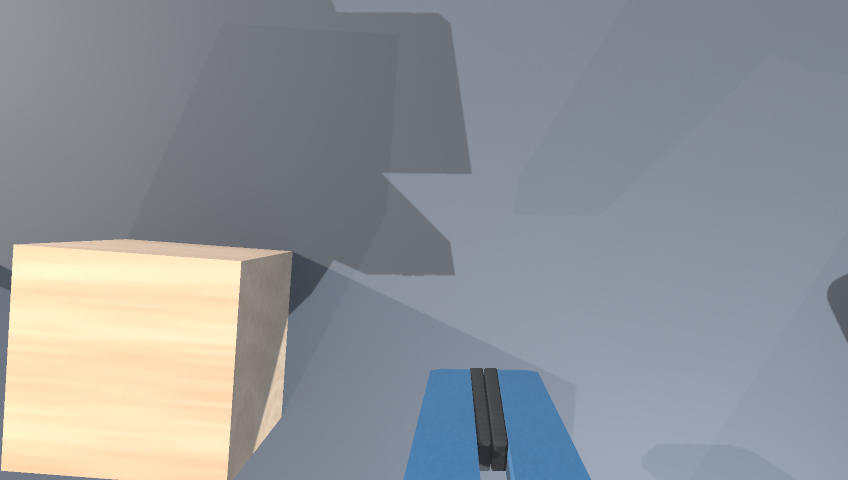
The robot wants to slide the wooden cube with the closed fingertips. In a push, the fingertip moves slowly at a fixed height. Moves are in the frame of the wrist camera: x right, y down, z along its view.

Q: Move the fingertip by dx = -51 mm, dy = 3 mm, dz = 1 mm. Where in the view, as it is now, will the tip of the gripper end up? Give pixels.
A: [208, 397]

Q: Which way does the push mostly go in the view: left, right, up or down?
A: left

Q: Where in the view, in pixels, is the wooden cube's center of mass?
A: [168, 344]

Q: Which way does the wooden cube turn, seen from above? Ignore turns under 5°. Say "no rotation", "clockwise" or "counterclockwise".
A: clockwise

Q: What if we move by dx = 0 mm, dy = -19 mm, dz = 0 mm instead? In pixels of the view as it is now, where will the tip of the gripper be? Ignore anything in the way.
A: [482, 276]

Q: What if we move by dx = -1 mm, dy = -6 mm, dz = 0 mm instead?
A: [477, 347]
